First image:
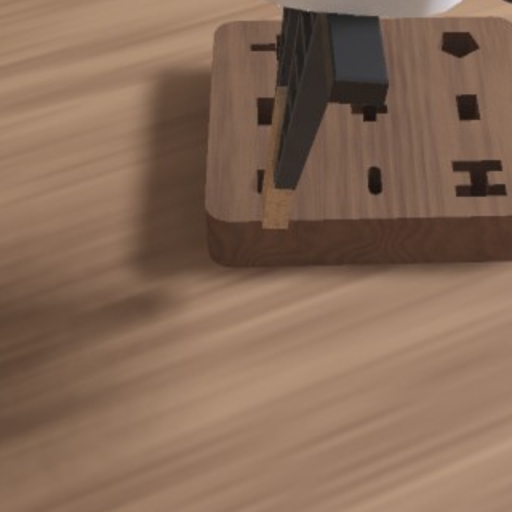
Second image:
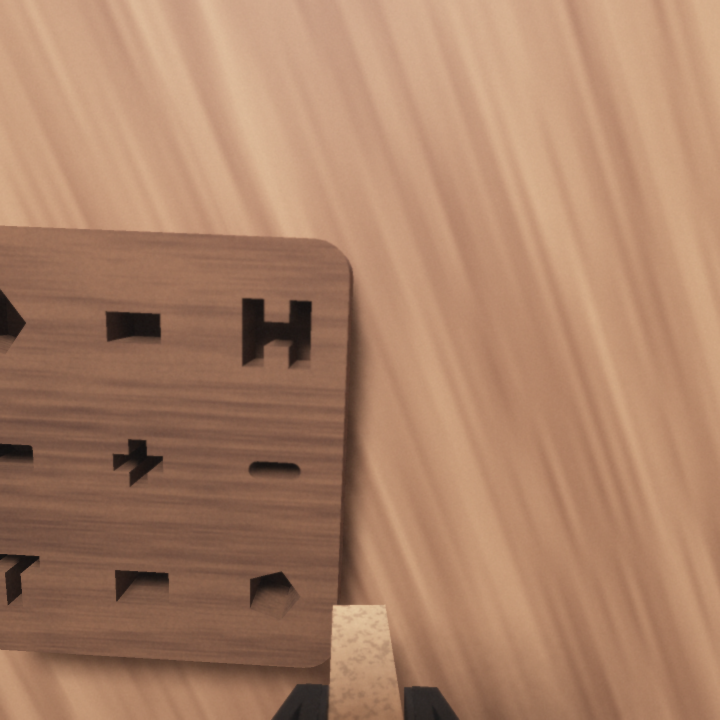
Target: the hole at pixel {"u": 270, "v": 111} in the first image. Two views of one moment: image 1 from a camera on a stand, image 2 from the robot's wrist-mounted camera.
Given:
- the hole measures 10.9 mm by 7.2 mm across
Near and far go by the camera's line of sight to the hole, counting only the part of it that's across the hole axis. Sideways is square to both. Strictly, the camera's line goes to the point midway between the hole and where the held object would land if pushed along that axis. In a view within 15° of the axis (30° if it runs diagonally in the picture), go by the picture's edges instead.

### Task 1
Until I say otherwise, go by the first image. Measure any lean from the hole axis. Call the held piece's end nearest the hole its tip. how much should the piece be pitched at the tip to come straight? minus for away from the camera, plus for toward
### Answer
+3°
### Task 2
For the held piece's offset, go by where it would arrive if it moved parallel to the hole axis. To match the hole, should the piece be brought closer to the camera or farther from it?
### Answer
Farther
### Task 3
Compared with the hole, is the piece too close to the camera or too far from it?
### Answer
Too close
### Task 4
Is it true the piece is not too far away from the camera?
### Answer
Yes
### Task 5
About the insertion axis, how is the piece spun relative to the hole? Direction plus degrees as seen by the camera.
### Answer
CCW 2°
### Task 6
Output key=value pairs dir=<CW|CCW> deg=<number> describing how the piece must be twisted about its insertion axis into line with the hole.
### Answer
dir=CW deg=2
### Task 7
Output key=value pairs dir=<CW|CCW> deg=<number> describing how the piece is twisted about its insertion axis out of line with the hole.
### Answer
dir=CCW deg=2
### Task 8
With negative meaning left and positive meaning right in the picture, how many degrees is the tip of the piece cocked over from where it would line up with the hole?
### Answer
-7°
